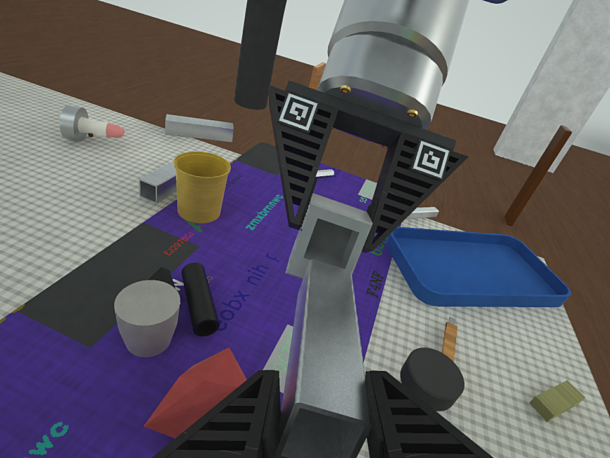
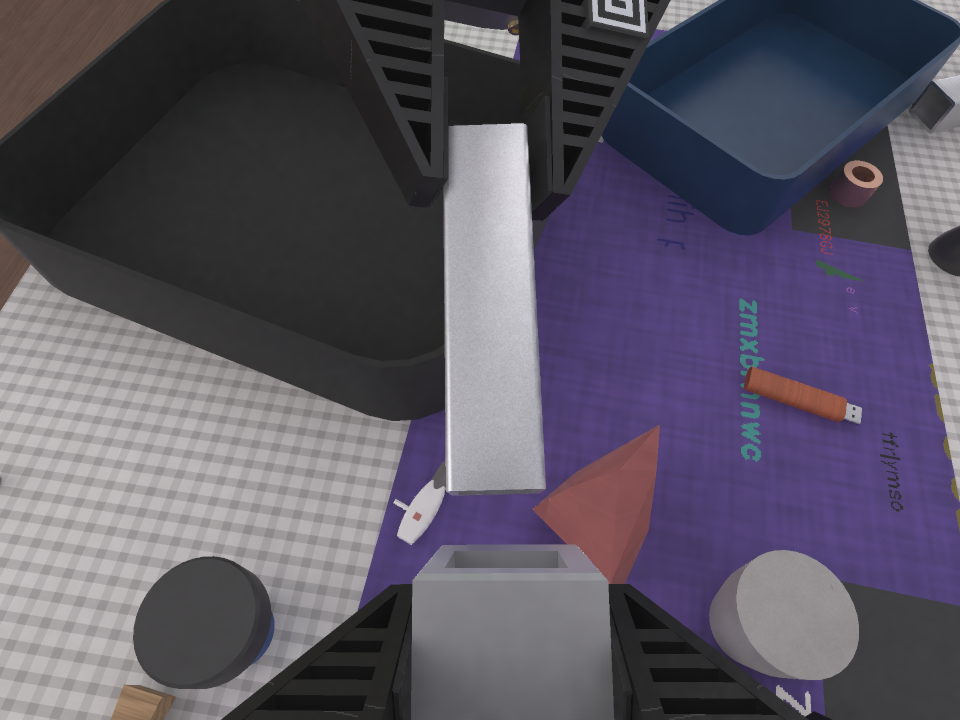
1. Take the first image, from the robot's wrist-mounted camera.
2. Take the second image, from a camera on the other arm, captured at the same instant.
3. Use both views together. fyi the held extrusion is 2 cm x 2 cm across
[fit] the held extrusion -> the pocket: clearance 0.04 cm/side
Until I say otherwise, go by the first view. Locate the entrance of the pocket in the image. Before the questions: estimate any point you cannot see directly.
[331, 245]
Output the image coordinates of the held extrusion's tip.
[324, 283]
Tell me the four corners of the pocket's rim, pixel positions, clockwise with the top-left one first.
[317, 218], [359, 232], [343, 271], [303, 257]
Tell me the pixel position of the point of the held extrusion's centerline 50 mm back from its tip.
[323, 354]
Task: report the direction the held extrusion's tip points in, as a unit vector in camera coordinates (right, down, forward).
[0.06, -0.34, 0.94]
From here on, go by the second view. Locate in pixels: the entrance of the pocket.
[506, 558]
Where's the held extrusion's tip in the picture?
[495, 492]
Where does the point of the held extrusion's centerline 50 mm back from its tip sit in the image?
[489, 275]
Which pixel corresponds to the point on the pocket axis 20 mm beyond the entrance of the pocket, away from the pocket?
[504, 449]
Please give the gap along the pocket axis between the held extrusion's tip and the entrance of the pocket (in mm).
11.4 mm
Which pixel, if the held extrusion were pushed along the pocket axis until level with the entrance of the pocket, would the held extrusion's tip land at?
[496, 547]
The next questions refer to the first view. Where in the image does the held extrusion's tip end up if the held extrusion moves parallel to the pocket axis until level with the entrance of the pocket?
[324, 274]
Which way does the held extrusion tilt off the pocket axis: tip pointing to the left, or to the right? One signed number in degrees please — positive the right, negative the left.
0.8
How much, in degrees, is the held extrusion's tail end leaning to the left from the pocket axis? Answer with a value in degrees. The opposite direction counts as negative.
0.8
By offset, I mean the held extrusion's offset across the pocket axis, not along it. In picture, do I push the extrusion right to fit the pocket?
Yes
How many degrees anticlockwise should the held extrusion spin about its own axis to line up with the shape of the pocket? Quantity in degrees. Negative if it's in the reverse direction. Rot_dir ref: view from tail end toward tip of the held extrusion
-1.4
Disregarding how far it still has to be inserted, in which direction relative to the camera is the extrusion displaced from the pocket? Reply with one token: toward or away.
away
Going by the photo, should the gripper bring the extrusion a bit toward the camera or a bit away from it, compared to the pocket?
A bit toward the camera, 14.8 mm.
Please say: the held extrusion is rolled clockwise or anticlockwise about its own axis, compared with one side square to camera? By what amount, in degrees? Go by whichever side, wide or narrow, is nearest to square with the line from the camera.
Clockwise, 17.4°
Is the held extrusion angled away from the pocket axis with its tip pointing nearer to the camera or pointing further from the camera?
Nearer
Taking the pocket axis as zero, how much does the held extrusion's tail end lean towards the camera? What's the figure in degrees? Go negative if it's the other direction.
-5.1
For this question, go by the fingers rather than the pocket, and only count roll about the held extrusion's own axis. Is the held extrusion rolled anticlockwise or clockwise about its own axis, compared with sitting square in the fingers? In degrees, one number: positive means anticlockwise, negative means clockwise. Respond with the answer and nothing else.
-18.5
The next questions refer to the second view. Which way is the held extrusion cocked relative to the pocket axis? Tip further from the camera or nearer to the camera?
Nearer
